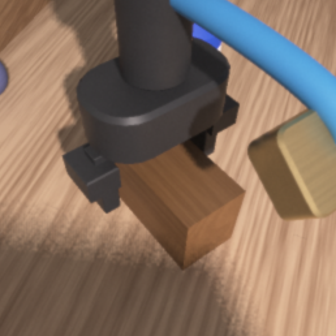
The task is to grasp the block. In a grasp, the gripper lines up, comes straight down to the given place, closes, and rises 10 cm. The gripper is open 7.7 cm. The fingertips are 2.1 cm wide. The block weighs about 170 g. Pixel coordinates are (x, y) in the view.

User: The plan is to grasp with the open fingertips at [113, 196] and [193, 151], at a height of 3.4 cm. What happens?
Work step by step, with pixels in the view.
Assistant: Way in: clear.
The fingers overlap it by 2.6 cm from their tips.
Width at the pads: 4.8 cm
Once gripped, the pads press on it head-on.
Weight: about 170 g
Center of mass: [170, 190], 1.8 cm horizontally from the middle of where it's gripped
The pads can hold that.
Answer: It's held firmly, and lifts cleanly.
